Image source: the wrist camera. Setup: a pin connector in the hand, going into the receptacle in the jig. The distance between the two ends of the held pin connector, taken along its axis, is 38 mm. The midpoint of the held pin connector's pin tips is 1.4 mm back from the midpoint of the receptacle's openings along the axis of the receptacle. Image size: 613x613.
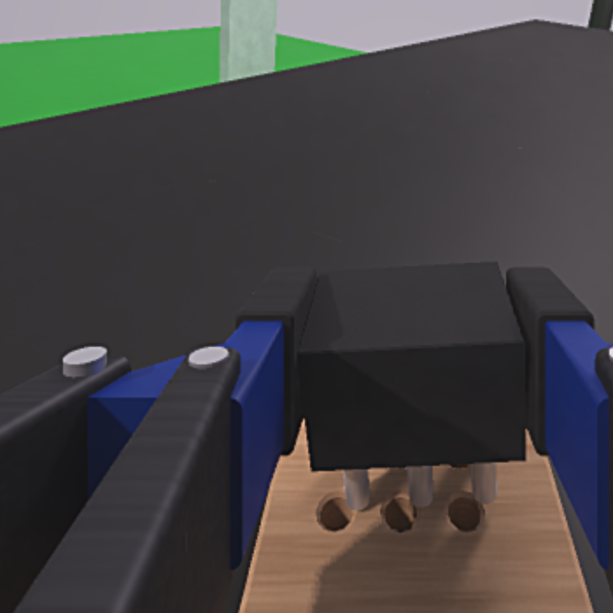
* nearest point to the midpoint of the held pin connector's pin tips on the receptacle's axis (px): (400, 474)
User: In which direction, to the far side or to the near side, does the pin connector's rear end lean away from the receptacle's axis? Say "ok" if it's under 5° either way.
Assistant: ok
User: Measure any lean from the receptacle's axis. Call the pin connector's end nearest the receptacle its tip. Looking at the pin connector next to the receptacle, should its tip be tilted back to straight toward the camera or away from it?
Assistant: Its tip should be tilted back away from the camera.
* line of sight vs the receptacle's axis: 38°
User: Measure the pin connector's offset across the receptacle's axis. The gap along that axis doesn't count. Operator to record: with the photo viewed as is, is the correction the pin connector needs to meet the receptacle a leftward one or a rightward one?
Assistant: Leftward
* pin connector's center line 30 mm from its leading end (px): (411, 336)
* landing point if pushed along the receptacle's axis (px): (420, 472)
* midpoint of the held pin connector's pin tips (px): (420, 466)
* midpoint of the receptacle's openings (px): (400, 479)
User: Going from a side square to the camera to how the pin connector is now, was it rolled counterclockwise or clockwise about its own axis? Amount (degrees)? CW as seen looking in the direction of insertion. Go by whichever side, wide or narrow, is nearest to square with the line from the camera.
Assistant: clockwise, 1°
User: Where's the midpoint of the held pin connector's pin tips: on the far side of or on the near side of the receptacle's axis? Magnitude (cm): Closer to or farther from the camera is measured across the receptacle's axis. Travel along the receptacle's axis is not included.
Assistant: far side, 0.17 cm
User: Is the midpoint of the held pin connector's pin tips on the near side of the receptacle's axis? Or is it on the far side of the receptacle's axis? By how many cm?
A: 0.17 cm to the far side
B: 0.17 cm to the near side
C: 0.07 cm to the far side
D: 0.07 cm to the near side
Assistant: A
